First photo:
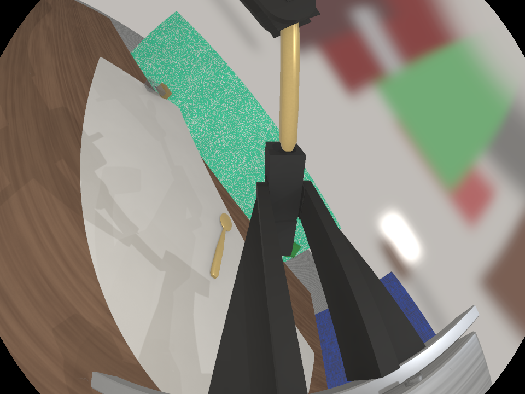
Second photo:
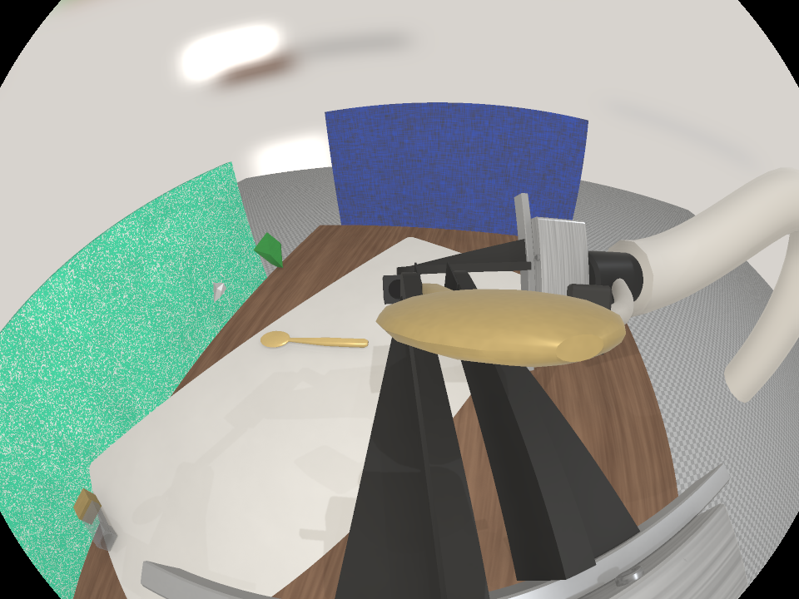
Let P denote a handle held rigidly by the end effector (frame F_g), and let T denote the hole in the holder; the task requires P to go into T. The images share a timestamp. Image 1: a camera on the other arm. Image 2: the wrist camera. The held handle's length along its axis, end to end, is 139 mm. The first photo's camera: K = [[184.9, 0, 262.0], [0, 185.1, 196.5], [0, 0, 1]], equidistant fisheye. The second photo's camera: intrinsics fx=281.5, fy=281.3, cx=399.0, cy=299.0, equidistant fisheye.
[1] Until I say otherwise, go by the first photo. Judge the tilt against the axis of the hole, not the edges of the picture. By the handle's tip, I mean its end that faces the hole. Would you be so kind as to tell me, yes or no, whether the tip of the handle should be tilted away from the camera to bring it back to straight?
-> Yes

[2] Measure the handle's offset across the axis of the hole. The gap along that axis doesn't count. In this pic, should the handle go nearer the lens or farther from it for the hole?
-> Farther

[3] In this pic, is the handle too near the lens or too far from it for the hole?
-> Too near
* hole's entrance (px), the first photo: (284, 147)
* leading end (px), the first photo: (287, 149)
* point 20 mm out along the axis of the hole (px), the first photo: (285, 105)
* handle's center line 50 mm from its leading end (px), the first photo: (289, 32)
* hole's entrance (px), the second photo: (402, 289)
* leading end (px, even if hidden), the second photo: (419, 289)
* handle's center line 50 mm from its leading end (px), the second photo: (429, 292)
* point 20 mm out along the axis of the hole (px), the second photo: (405, 290)
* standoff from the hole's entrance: 2.3 mm
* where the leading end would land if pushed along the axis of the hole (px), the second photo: (419, 289)
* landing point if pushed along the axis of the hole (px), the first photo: (286, 154)

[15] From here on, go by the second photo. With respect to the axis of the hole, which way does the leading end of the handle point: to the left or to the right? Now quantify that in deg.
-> right, 4°

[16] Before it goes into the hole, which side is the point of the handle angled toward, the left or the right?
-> It's angled toward the right.
